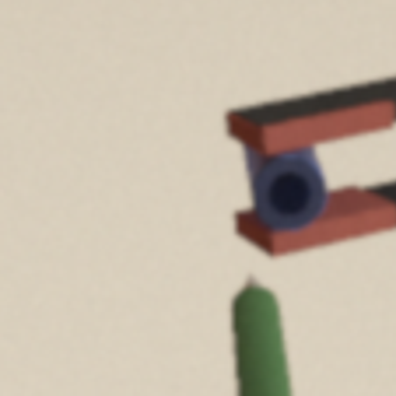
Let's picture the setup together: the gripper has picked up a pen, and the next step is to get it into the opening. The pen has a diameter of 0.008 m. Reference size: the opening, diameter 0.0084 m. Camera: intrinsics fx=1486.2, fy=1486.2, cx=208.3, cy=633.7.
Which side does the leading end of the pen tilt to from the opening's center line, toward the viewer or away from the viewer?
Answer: toward

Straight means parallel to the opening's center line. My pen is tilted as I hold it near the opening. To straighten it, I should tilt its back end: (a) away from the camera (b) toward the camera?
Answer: b

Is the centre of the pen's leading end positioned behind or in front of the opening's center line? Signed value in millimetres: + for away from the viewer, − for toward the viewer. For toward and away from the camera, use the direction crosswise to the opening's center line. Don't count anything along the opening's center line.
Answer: 0.9
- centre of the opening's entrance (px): (289, 194)
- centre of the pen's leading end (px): (251, 275)
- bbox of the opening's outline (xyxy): [267, 172, 311, 215]
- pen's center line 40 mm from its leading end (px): (262, 377)
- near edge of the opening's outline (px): (285, 172)
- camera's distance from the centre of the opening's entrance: 29.8 cm
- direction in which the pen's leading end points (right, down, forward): [-0.02, -0.57, 0.82]
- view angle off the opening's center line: 15°
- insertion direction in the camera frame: [-0.02, -0.52, 0.86]
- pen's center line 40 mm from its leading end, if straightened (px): (263, 360)
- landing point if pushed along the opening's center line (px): (241, 210)
